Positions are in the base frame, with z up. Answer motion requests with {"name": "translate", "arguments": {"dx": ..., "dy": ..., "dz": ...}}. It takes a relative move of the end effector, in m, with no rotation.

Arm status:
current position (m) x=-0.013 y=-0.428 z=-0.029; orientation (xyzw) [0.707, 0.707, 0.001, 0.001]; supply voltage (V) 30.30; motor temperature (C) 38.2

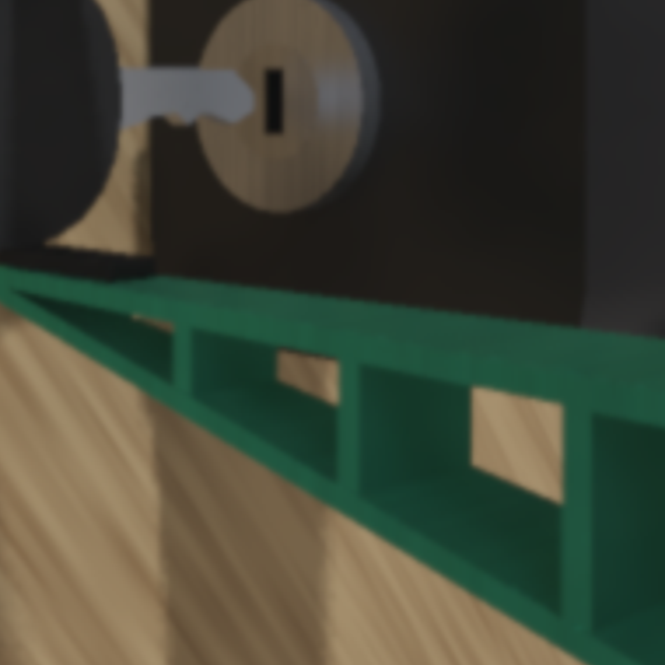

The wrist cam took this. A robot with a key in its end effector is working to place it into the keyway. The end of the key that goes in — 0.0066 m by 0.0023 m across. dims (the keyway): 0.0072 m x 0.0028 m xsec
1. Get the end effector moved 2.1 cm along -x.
{"name": "translate", "arguments": {"dx": -0.021, "dy": 0.000, "dz": 0.000}}
